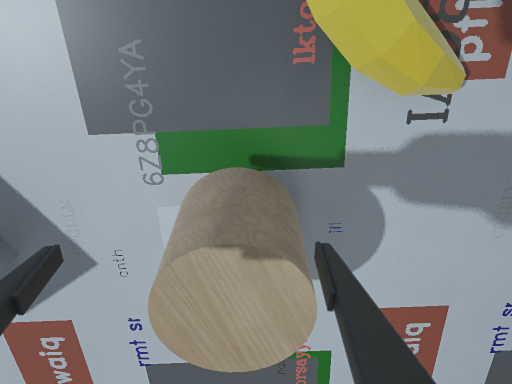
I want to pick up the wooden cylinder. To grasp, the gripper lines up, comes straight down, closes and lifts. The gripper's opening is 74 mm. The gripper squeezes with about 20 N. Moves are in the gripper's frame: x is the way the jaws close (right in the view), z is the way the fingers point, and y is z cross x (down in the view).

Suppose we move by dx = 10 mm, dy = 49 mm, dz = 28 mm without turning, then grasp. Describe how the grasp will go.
It's held firmly, and lifts cleanly.

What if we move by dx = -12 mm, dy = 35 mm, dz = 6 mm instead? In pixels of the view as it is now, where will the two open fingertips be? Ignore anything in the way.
(57, 327) and (270, 325)

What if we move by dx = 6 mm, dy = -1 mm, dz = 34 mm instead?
(119, 195) and (316, 193)

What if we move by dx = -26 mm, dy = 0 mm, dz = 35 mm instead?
(34, 198) and (230, 196)
